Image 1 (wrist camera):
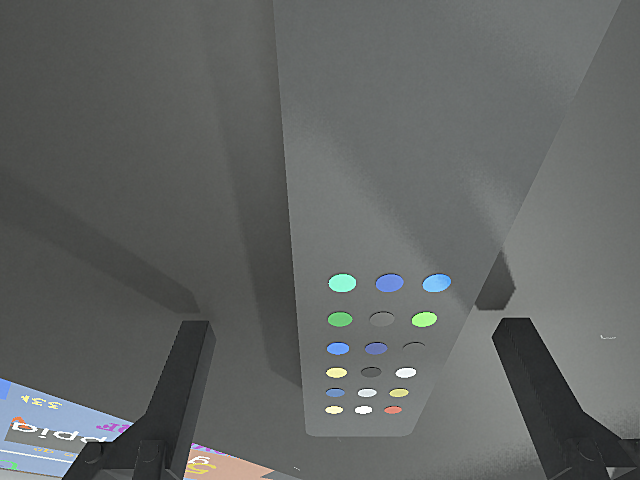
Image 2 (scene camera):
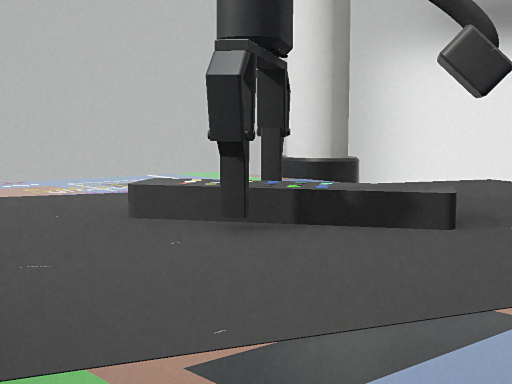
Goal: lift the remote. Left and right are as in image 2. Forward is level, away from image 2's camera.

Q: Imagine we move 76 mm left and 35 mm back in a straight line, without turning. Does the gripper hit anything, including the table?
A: Yes.
